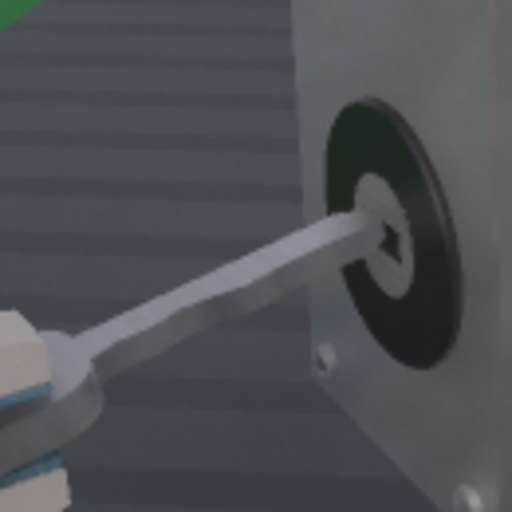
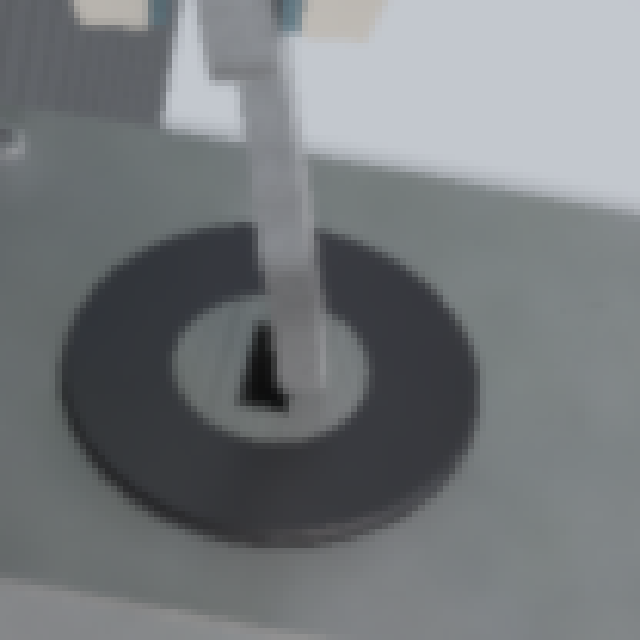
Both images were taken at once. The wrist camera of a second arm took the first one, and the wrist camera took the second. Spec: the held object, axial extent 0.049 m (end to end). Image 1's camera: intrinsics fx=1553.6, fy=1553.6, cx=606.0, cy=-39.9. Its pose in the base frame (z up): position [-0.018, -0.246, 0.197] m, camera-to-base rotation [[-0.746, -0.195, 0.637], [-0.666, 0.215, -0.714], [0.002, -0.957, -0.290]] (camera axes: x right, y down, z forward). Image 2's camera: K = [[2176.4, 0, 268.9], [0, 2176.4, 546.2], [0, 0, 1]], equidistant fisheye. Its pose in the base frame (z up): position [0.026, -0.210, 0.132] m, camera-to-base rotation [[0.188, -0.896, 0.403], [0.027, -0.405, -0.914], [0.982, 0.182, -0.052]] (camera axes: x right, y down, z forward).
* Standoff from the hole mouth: 1.3 mm
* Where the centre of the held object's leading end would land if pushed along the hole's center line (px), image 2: (304, 392)
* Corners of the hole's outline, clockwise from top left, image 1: (365, 205), (400, 233), (401, 265), (366, 236)
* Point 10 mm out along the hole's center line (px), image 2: (282, 264)
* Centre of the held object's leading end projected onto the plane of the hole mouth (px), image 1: (389, 219)
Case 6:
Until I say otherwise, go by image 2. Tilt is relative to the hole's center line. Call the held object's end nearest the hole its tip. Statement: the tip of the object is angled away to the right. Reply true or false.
true
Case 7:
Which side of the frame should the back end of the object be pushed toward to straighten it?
Right
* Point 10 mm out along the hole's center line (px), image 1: (293, 261)
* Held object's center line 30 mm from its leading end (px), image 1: (94, 359)
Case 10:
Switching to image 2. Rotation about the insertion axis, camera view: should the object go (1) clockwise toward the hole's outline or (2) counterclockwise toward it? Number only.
1
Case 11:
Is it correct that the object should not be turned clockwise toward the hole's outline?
No
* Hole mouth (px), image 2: (271, 367)
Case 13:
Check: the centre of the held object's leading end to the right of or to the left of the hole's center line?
Right
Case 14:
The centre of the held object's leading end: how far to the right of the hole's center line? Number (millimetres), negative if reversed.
2.4
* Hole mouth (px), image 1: (383, 235)
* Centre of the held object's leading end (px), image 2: (305, 379)
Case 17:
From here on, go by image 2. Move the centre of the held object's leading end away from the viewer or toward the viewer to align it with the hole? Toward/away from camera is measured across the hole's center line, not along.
Away
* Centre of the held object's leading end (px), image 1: (378, 222)
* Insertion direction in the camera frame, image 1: [0.82, -0.17, 0.55]
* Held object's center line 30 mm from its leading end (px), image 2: (258, 33)
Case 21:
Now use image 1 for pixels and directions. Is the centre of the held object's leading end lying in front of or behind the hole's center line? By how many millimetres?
In front, 2.7 mm
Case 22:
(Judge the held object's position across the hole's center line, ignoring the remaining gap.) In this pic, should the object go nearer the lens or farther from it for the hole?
Farther
